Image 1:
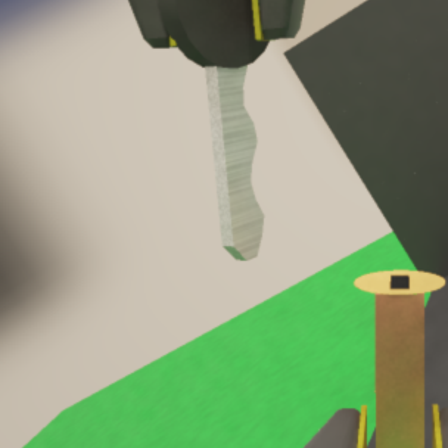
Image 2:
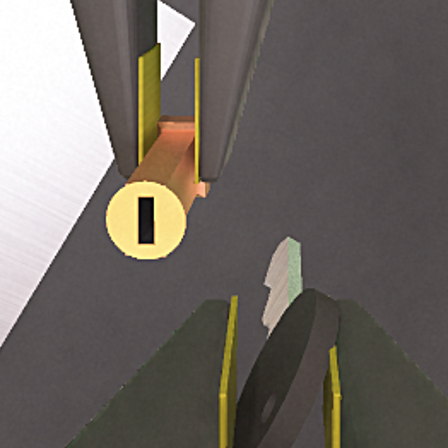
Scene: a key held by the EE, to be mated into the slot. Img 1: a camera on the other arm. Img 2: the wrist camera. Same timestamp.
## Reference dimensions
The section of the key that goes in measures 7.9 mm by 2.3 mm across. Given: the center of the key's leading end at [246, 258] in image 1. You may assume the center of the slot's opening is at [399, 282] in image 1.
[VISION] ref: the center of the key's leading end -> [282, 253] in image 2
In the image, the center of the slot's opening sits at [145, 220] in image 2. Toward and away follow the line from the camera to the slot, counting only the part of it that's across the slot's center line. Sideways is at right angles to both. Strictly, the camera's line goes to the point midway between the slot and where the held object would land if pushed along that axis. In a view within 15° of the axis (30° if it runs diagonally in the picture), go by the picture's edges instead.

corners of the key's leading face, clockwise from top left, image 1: [235, 260], [245, 255], [257, 256], [247, 260]
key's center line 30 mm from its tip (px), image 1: [228, 67]
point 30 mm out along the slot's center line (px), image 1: [399, 86]
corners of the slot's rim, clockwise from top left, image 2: [137, 196], [154, 196], [154, 244], [137, 244]
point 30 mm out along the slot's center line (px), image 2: [97, 303]
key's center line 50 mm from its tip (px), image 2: [280, 421]
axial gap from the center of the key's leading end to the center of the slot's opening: 3 mm
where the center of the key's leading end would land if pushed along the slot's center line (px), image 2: [283, 245]
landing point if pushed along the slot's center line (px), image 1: [246, 277]
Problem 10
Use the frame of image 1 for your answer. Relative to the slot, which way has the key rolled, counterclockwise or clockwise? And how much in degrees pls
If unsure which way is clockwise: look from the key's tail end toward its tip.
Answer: clockwise, 29°
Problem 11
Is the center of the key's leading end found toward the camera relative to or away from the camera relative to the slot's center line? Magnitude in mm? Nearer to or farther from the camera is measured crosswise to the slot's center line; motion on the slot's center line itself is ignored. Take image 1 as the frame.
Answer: away, 6 mm
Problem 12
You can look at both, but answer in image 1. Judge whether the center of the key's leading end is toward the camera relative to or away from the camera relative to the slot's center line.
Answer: away
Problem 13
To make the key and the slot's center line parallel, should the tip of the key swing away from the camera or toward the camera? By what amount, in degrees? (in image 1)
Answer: toward, 2°
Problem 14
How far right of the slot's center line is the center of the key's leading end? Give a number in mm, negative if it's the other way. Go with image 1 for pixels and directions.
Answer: -24
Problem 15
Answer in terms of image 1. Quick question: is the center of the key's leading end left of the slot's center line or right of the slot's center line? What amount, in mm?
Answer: left, 24 mm
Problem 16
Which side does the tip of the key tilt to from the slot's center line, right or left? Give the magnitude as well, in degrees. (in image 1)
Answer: right, 5°
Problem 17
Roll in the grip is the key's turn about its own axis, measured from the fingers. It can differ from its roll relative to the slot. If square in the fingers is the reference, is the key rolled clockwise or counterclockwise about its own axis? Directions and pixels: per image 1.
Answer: clockwise
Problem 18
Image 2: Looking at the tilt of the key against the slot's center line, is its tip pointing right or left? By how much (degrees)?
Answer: left, 4°
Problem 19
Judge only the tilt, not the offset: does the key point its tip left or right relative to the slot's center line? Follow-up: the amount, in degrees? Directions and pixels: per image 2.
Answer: left, 4°
